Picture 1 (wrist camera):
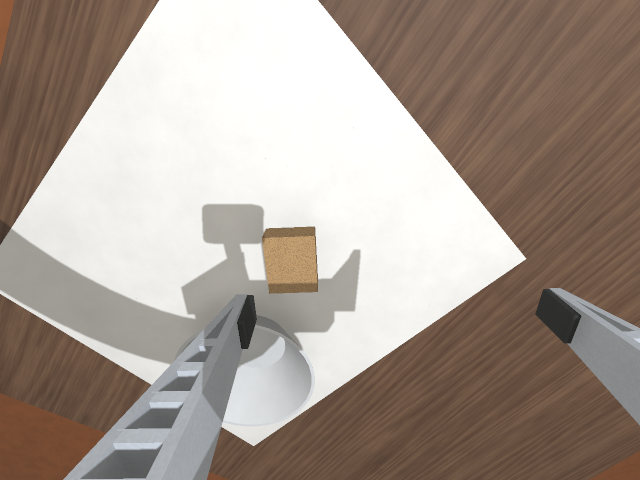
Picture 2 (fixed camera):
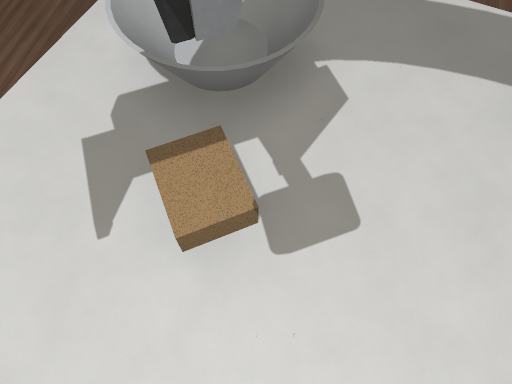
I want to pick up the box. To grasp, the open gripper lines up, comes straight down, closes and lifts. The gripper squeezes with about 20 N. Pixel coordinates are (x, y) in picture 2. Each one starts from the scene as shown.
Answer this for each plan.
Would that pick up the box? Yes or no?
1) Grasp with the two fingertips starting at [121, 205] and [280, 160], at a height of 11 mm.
Yes
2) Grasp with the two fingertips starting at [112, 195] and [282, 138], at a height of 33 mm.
No
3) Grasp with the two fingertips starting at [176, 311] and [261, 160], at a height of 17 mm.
No
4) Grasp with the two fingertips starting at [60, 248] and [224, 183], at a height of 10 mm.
No
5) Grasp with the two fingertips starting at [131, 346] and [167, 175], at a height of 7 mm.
No
